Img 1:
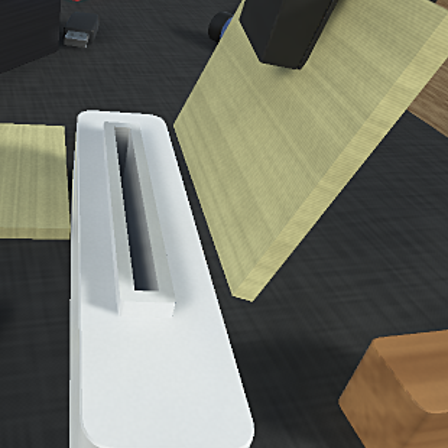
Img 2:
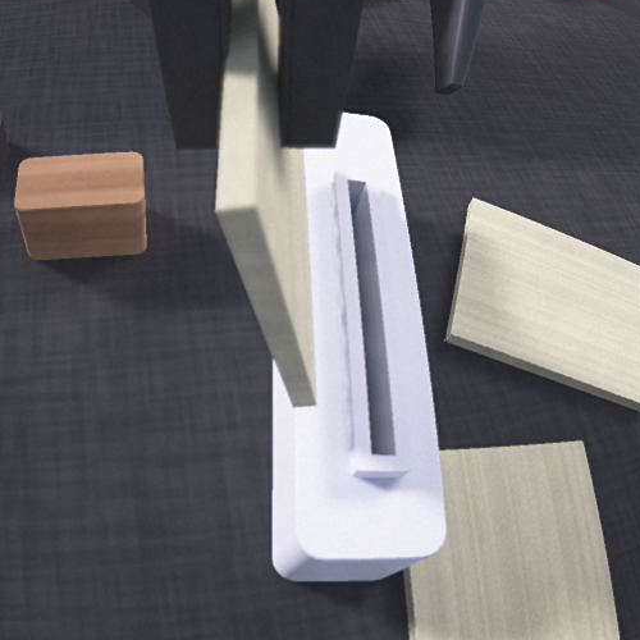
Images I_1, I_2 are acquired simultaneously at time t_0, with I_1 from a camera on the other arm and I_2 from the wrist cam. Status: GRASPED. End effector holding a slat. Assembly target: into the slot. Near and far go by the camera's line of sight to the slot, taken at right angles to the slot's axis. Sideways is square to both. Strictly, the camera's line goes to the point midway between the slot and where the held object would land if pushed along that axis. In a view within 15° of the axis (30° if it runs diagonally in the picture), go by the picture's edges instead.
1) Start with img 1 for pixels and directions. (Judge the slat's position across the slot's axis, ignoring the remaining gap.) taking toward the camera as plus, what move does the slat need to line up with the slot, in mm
-2.7 mm
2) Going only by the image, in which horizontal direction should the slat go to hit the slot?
Leftward
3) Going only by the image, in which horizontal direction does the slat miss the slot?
Rightward
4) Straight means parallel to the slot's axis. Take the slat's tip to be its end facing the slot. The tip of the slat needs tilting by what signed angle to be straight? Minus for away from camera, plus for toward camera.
-5.3°
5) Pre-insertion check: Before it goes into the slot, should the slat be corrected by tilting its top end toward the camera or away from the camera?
Its top end should be tilted 5.3° toward the camera.
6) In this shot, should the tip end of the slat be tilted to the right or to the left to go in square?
It should be tilted to the right.
